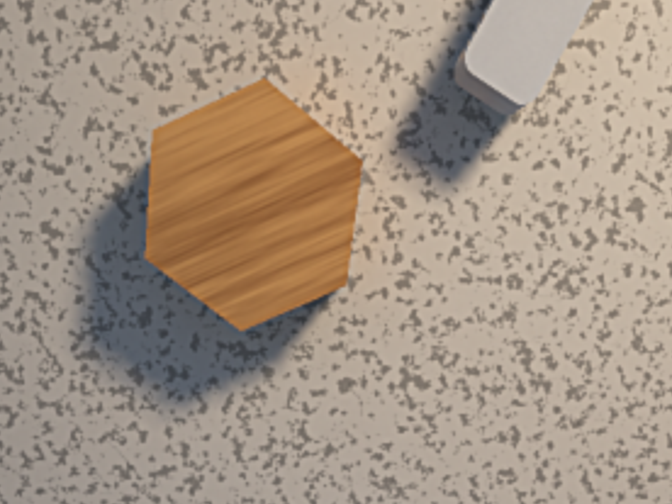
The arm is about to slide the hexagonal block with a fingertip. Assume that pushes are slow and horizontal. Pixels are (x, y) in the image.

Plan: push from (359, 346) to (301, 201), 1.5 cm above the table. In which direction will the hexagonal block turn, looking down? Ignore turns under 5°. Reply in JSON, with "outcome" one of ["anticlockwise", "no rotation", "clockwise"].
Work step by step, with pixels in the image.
In the image, it goes mostly up.
The center of mass is at (255, 211).
The push's line passes right of the center of mass.
Pushing up, right of the center of mass, turns it counterclockwise.
Answer: {"outcome": "anticlockwise"}
